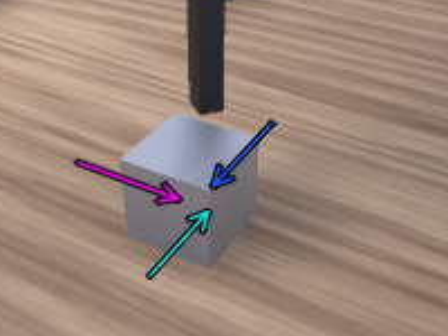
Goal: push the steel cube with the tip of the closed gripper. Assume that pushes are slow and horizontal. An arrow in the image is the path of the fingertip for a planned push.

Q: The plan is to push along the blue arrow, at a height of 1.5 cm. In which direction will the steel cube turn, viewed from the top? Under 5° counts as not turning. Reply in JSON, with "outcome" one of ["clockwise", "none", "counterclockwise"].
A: {"outcome": "clockwise"}
